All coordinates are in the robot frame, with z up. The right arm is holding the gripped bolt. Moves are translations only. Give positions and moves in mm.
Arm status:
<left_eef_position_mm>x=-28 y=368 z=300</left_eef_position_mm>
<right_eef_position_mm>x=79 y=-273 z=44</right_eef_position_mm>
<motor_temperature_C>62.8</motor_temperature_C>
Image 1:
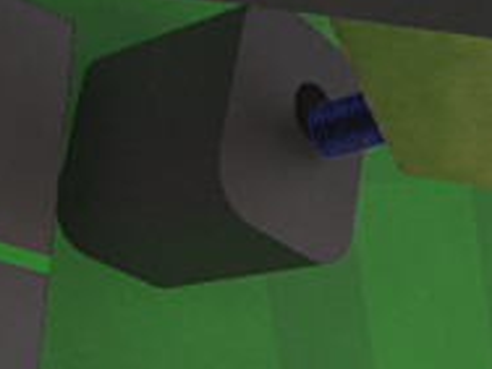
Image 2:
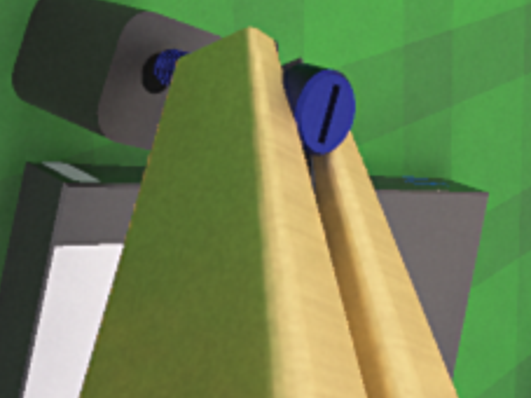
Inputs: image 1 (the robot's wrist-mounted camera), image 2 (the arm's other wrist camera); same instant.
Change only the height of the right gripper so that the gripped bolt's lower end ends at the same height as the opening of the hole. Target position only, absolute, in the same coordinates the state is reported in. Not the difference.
x=79 y=-273 z=44
